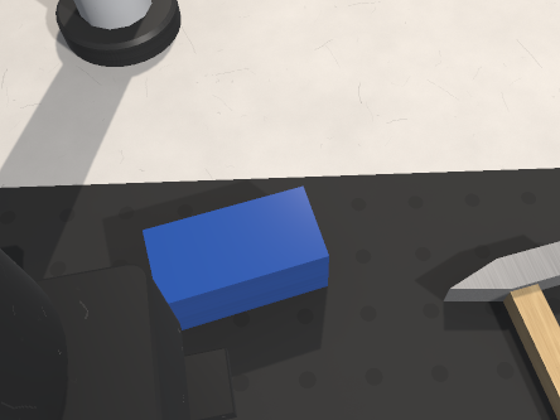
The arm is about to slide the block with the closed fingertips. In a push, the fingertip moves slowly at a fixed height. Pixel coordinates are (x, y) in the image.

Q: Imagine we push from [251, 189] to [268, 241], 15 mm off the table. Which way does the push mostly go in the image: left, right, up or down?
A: down

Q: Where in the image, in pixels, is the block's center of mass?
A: [239, 259]

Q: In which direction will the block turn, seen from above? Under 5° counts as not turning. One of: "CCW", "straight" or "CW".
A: CW
